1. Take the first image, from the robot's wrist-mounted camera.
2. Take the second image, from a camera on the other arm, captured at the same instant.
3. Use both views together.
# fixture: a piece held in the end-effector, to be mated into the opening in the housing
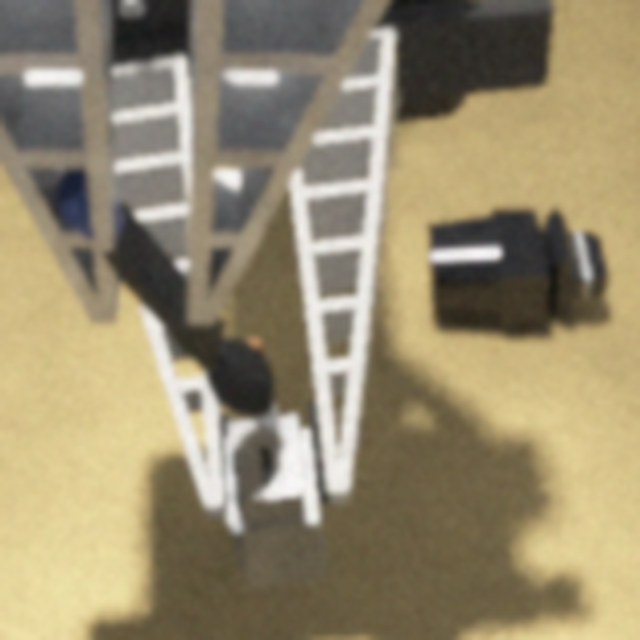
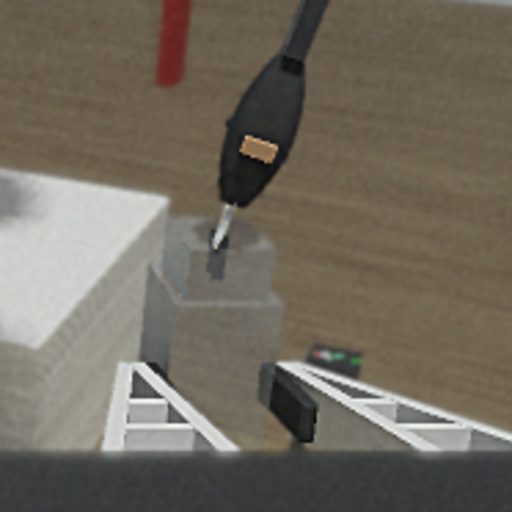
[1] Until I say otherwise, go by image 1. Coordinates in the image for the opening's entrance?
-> (265, 457)
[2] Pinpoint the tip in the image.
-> (277, 421)
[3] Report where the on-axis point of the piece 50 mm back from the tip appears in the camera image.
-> (121, 240)
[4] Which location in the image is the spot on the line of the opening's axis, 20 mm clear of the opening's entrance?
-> (249, 382)
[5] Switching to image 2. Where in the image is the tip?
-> (214, 246)
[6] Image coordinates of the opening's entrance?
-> (219, 233)
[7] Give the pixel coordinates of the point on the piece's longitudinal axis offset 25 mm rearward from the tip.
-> (297, 41)
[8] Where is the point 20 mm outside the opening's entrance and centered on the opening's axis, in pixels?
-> (239, 72)
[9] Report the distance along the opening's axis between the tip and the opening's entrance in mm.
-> 0 mm
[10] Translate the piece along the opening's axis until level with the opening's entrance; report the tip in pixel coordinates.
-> (213, 248)
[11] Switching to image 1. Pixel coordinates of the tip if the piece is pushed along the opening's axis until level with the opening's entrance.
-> (277, 422)
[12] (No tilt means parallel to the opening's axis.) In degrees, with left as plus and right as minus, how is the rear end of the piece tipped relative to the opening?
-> +17°
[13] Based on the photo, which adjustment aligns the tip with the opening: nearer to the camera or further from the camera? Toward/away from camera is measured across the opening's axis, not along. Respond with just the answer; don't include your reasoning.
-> Nearer
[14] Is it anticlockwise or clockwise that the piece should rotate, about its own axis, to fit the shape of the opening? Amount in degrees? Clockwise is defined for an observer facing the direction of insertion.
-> Can't tell exactly from this view: probably between 16° clockwise and 24° anticlockwise. I'd look again from closer, or from another side.
